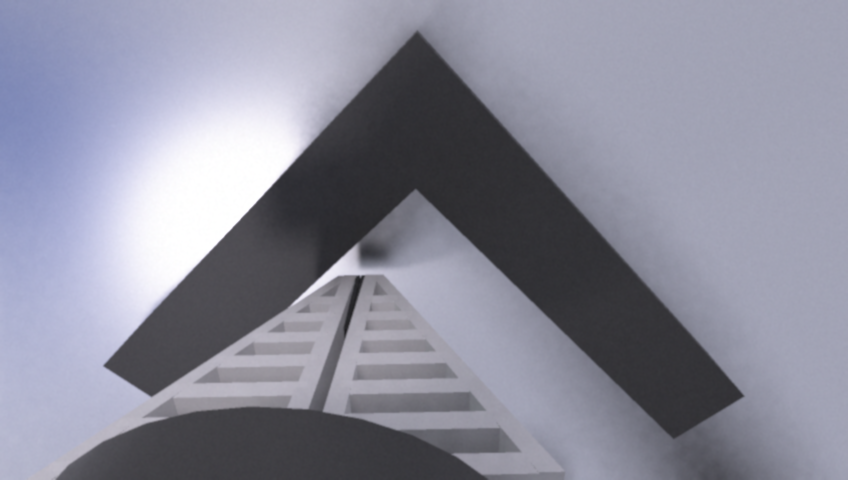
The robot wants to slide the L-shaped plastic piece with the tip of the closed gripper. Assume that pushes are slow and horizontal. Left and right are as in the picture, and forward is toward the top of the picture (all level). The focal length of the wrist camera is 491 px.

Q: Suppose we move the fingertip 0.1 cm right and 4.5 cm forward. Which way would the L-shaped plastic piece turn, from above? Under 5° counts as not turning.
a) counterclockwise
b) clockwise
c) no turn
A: b
